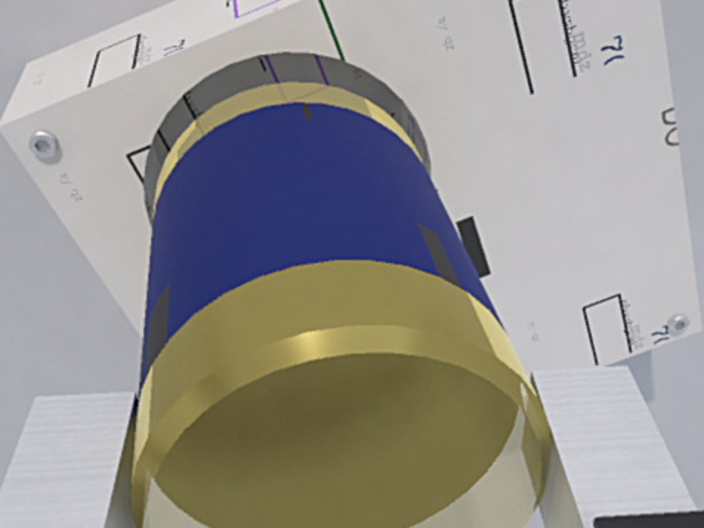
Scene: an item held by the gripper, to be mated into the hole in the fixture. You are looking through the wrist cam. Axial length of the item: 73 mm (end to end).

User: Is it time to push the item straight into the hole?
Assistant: Yes. It's lined up and straight, so guide it straight in.
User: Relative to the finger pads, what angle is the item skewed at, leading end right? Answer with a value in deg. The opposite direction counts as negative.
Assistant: -6
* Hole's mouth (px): [291, 194]
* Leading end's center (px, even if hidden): [293, 209]
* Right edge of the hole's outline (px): [431, 169]
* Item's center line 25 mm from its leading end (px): [308, 283]
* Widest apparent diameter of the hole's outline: 288 px
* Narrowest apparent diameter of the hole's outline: 256 px
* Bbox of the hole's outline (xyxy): [144, 52, 430, 310]
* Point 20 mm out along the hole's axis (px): [301, 248]
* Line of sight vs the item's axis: 29°
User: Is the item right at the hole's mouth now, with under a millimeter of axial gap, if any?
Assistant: No
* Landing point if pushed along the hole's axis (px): [290, 193]
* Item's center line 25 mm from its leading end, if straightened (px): [307, 284]
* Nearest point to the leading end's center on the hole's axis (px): [294, 209]
